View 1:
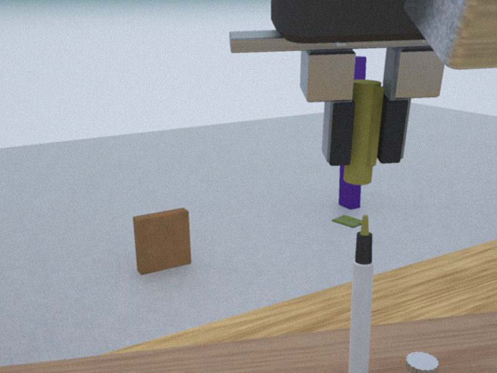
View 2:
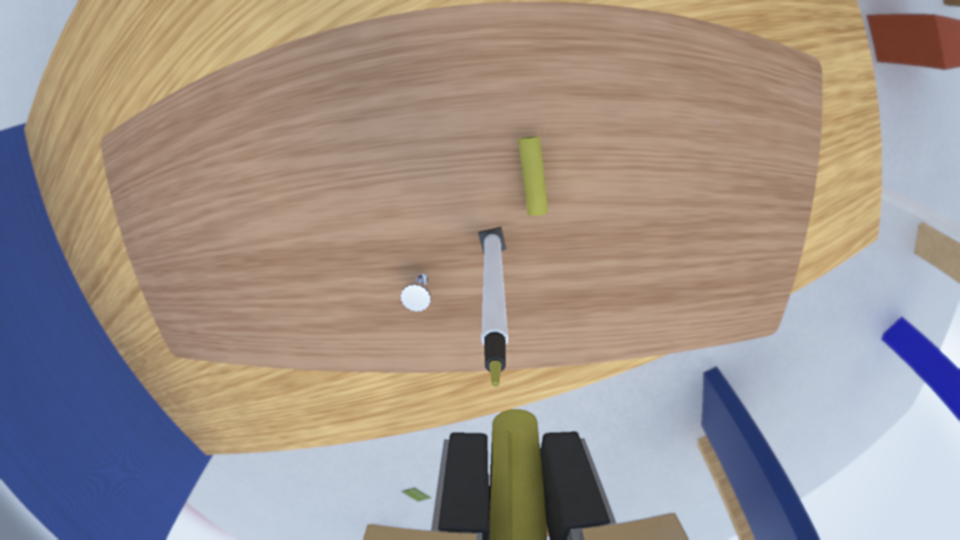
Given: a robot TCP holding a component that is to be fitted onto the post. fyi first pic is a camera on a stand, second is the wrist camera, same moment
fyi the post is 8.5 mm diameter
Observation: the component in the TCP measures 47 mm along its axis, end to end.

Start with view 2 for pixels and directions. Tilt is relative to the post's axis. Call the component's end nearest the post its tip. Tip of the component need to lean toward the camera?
Yes
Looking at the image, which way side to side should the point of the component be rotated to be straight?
Left
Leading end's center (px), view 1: (357, 180)
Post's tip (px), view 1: (365, 215)
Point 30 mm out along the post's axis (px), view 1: (368, 156)
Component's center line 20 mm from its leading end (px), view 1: (361, 140)
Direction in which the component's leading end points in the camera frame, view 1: [-0.02, 0.94, 0.33]
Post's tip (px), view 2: (495, 384)
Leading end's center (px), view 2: (514, 423)
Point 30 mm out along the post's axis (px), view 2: (496, 459)
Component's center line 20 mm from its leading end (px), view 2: (516, 480)
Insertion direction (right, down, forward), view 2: [0.02, -0.43, 0.90]
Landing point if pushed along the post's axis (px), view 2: (511, 380)
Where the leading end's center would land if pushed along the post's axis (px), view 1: (355, 217)
